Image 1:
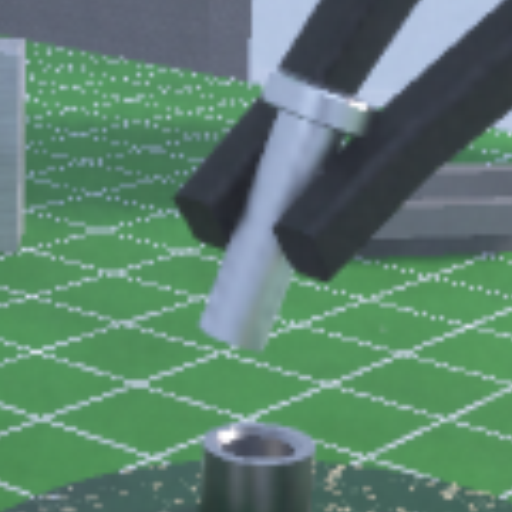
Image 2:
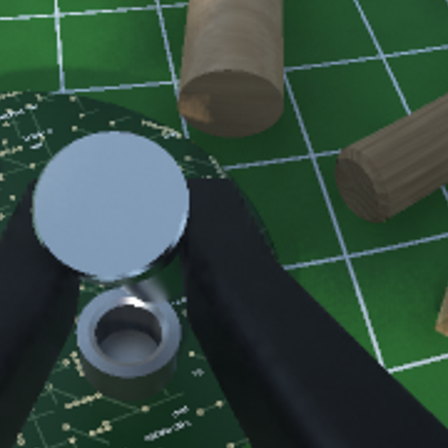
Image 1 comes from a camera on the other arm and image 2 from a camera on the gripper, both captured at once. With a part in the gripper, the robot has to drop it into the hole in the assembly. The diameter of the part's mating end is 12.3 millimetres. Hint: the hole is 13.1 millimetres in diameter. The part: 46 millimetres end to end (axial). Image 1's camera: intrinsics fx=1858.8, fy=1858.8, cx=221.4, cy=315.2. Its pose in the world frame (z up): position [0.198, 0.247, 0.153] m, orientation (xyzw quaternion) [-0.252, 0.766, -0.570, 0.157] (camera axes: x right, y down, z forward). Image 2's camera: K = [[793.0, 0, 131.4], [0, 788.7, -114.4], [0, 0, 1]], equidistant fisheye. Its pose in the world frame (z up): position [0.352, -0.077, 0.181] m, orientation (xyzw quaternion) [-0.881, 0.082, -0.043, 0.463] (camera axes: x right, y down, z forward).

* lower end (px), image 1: (231, 337)
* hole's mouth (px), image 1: (258, 443)
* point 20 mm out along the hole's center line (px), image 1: (265, 336)
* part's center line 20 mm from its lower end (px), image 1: (271, 231)
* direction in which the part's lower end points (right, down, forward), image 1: [-0.35, 0.92, 0.19]
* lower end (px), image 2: (153, 270)
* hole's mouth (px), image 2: (128, 331)
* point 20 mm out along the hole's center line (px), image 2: (128, 287)
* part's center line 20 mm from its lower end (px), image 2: (138, 247)
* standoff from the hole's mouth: 19.5 mm
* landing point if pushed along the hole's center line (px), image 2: (151, 314)
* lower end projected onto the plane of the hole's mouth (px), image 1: (226, 440)
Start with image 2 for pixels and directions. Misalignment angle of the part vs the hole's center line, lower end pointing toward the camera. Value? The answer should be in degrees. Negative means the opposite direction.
-17
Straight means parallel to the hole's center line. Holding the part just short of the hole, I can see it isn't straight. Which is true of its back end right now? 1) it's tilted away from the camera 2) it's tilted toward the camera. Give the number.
2
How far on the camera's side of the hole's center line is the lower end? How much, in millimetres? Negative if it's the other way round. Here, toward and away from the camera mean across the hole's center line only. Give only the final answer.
-3.9
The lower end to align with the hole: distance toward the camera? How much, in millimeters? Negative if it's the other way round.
3.9
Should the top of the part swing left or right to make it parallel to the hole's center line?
right
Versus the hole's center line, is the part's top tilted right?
no
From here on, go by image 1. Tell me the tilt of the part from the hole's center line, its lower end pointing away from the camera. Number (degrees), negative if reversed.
-6
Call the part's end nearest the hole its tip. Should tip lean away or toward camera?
away
